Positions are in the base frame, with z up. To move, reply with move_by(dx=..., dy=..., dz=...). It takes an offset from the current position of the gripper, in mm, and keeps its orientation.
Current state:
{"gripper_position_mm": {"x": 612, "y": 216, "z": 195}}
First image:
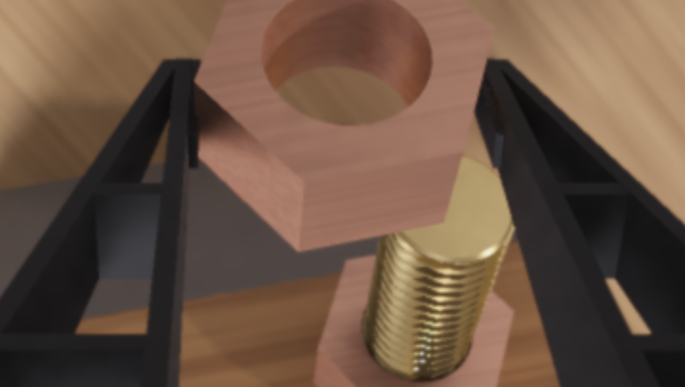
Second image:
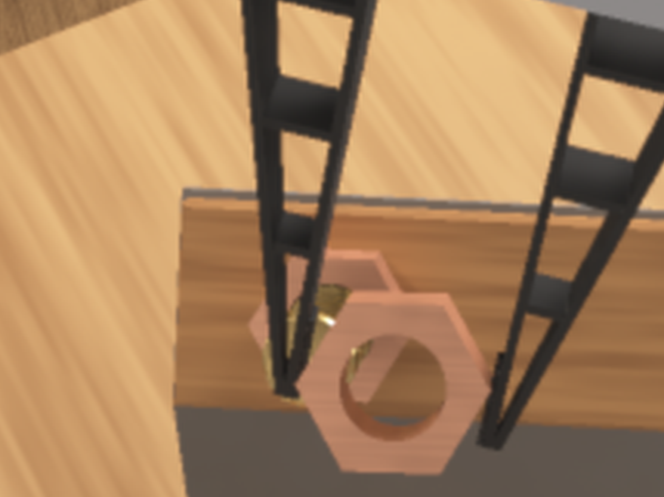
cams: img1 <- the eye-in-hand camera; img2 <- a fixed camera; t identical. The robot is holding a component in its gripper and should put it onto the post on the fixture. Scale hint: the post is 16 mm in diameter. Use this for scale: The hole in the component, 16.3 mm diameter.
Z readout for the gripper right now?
195 mm
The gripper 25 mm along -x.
move_by(dx=-25, dy=0, dz=0)
